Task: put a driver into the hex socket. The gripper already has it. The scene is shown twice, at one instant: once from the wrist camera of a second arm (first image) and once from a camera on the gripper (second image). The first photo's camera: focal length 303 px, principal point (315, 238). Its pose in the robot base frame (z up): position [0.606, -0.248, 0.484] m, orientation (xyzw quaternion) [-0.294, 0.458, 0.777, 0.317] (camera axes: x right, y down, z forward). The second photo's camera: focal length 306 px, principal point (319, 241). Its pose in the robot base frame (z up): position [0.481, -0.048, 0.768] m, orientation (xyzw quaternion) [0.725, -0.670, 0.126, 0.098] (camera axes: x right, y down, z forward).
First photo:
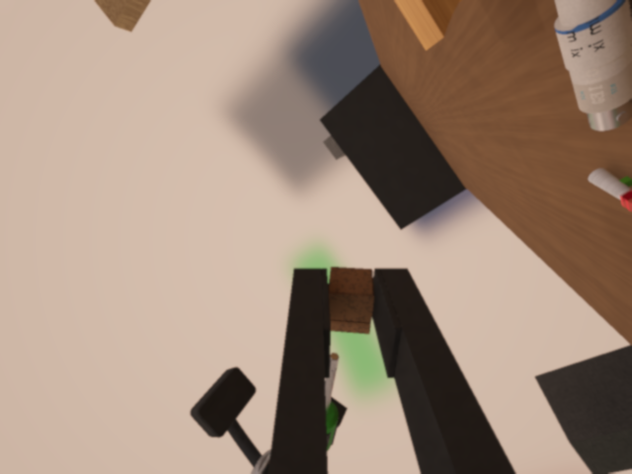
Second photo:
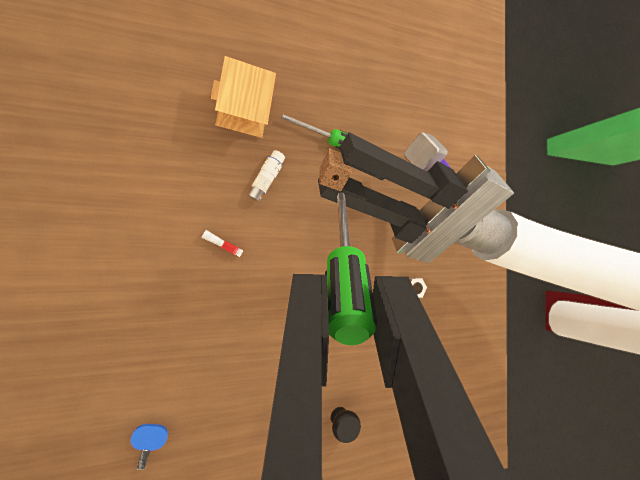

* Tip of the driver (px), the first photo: (334, 356)
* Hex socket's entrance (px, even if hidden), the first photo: (348, 318)
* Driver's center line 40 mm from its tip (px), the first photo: (327, 393)
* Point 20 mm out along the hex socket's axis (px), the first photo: (346, 345)
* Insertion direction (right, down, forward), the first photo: [-0.01, -0.84, -0.54]
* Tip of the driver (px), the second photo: (341, 195)
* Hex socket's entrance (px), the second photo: (335, 178)
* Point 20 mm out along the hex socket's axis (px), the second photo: (336, 193)
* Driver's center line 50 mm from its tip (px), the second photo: (344, 241)
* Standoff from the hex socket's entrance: 2.97 cm
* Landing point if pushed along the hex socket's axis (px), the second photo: (339, 171)
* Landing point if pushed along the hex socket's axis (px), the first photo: (335, 317)
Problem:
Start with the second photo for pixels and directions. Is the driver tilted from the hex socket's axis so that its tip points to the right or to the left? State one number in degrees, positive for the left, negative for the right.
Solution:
0
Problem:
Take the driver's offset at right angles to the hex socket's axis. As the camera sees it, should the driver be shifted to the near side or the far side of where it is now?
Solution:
the far side
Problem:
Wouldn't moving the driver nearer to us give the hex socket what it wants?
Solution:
No
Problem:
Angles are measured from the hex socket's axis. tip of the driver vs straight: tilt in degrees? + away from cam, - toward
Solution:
+6°
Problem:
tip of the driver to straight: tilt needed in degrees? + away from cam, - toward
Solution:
-6°
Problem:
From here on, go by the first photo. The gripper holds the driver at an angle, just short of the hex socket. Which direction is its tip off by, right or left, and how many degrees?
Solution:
Right, 5 degrees
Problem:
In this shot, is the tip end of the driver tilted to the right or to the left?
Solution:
It's tilted to the right.
